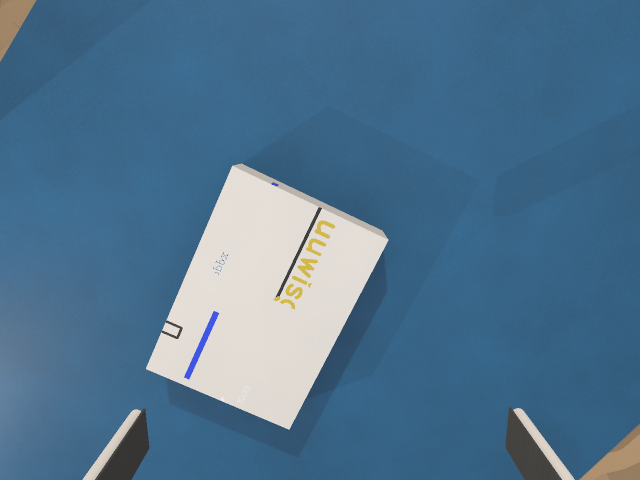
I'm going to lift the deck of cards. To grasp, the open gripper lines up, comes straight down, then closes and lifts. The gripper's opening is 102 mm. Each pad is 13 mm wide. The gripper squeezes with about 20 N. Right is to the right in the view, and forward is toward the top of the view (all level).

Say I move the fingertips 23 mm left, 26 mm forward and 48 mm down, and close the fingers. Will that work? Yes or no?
Yes

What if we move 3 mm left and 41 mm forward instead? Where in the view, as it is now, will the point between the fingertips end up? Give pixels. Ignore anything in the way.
[317, 289]

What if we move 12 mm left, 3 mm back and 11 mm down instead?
[287, 413]

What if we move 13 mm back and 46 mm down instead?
[325, 383]
